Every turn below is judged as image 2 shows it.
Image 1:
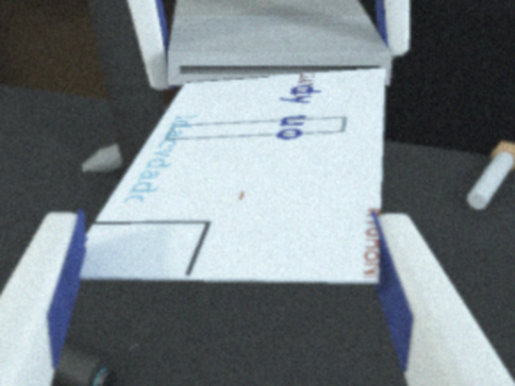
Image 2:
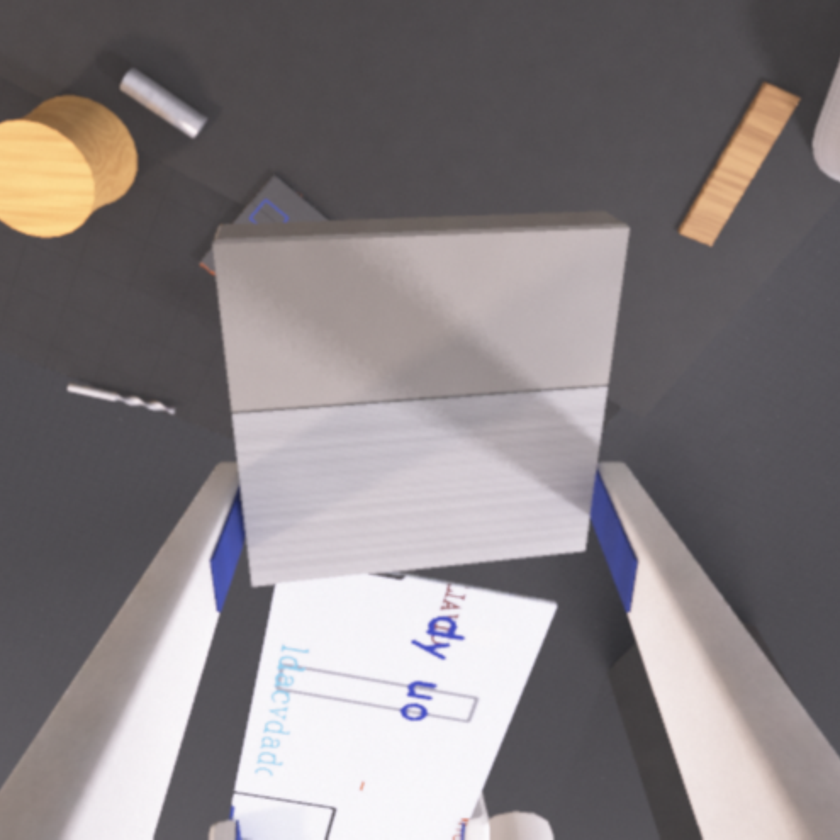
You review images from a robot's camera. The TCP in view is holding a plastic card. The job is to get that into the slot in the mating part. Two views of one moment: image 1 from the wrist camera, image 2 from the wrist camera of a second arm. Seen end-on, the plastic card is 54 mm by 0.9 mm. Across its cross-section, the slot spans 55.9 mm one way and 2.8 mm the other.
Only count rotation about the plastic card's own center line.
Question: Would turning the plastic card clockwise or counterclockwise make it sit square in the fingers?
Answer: counterclockwise
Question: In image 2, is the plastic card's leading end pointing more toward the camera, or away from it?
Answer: toward
